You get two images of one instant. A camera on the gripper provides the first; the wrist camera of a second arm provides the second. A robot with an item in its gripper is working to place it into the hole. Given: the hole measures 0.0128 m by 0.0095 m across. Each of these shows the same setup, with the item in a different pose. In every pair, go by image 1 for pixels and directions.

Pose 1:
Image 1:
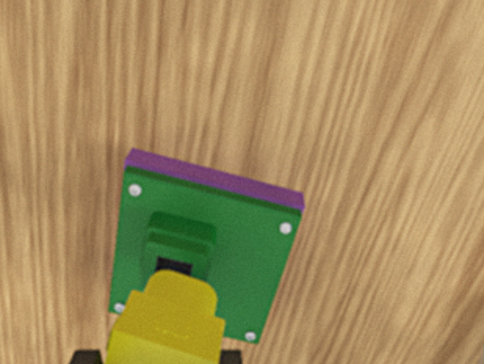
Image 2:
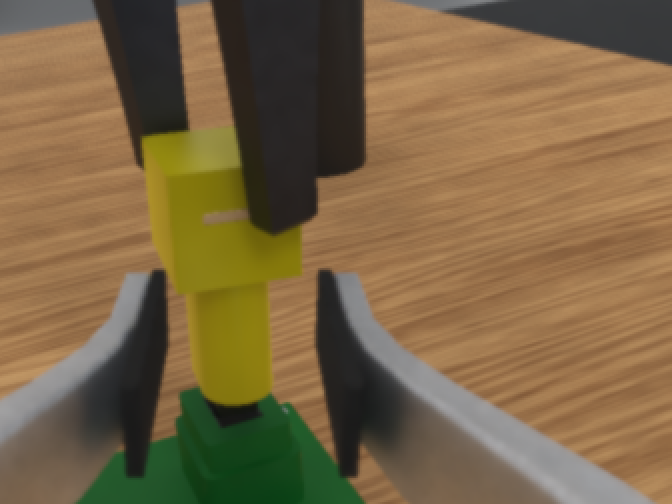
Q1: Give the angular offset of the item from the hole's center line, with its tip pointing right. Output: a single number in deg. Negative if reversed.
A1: 2
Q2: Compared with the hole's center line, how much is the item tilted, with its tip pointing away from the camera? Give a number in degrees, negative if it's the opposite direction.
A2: 3
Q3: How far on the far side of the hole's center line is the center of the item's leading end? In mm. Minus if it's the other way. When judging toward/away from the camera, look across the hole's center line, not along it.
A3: 1.1
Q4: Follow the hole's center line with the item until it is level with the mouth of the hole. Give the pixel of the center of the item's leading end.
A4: (186, 277)

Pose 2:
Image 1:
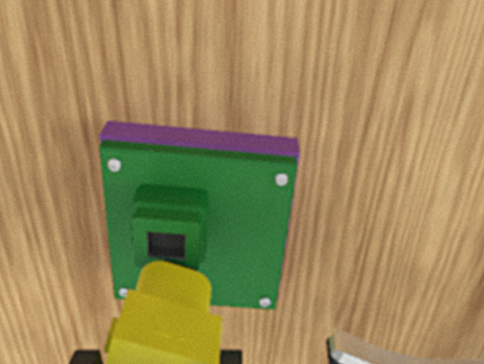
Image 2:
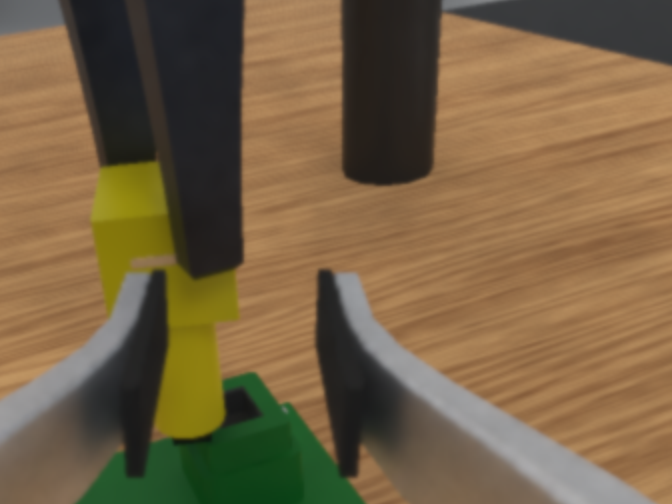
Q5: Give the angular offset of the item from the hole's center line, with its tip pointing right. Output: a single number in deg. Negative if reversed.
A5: 1
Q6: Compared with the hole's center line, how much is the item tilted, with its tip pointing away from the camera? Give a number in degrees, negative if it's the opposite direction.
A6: 1
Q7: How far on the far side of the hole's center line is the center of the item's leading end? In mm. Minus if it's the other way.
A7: 10.4
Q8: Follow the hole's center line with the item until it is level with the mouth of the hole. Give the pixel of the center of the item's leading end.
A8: (178, 273)

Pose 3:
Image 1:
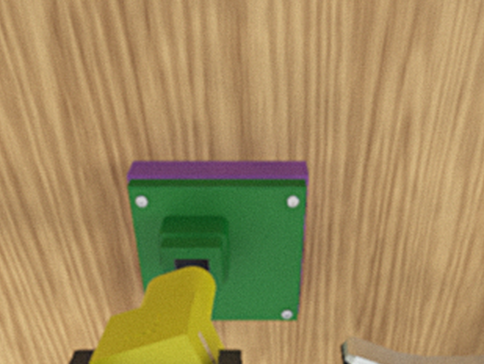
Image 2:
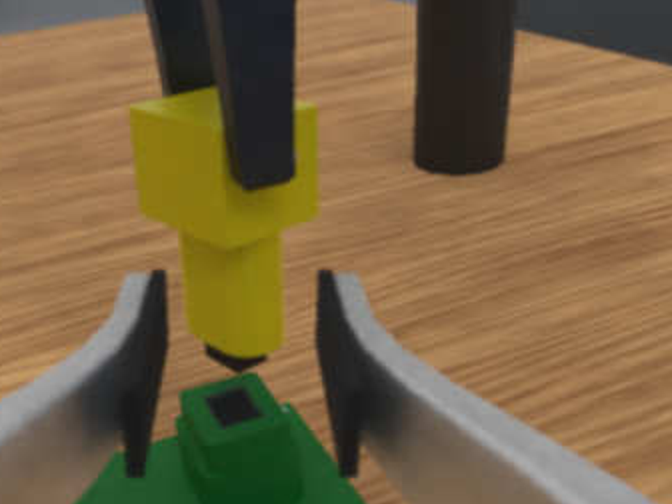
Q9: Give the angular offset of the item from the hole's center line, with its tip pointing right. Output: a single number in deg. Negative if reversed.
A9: 3
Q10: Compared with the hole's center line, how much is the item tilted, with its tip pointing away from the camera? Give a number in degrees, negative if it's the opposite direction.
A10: 3
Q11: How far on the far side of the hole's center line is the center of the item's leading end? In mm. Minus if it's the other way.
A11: -2.3
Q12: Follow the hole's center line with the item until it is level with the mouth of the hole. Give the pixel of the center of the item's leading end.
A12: (186, 264)

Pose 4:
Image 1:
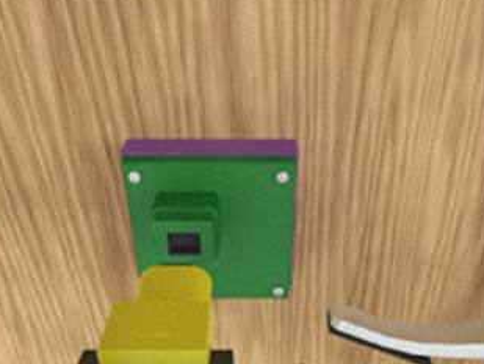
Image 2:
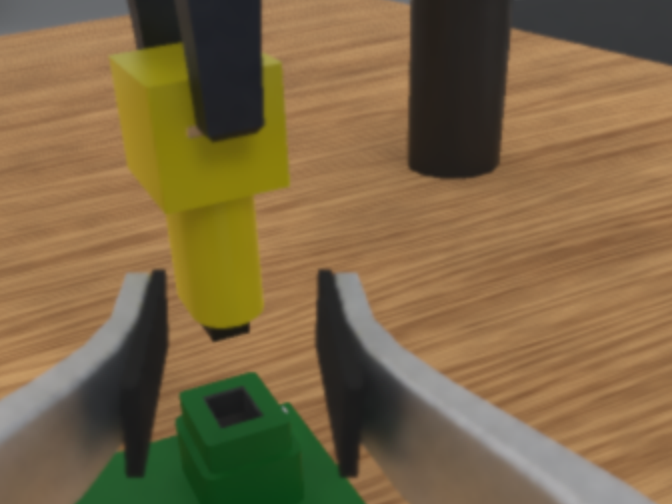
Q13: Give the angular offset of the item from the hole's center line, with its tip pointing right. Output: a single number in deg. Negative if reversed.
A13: 0
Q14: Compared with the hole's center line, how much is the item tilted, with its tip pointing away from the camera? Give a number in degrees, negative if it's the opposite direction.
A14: 0
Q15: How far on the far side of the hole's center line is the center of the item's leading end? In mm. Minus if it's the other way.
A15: 0.0
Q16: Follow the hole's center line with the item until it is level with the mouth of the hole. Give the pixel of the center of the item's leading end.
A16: (183, 244)

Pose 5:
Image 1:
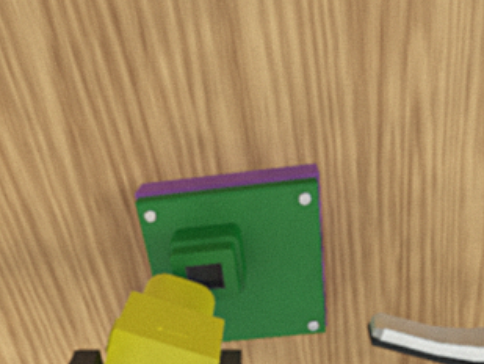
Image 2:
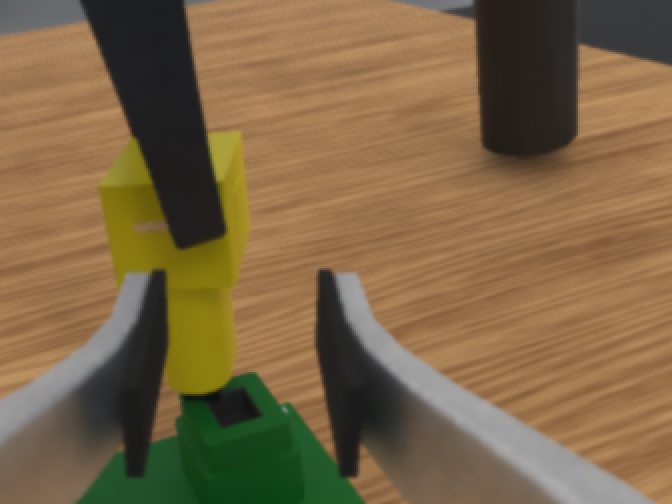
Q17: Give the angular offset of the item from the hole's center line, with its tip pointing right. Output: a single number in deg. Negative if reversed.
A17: 0
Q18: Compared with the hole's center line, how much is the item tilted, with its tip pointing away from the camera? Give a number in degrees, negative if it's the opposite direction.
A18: 0
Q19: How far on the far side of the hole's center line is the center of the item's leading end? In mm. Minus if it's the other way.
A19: 6.9
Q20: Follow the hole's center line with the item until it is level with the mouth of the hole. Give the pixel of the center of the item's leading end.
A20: (182, 288)

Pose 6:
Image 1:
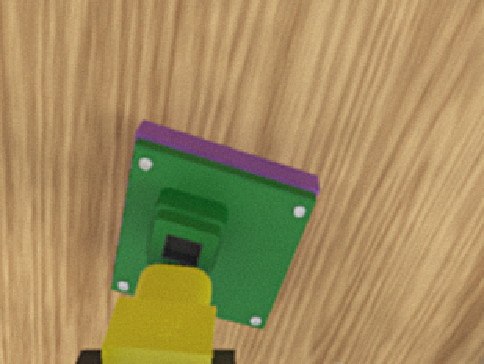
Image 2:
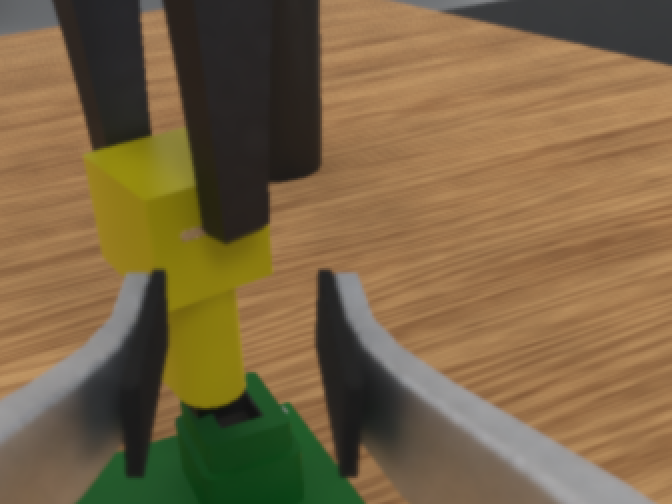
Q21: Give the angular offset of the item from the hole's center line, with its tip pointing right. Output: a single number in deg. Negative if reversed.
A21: -2
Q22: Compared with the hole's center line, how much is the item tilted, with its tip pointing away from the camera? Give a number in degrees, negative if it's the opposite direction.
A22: 0
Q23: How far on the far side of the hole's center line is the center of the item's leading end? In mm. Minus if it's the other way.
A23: 7.0
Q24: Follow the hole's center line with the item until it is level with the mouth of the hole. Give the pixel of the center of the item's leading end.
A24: (179, 266)
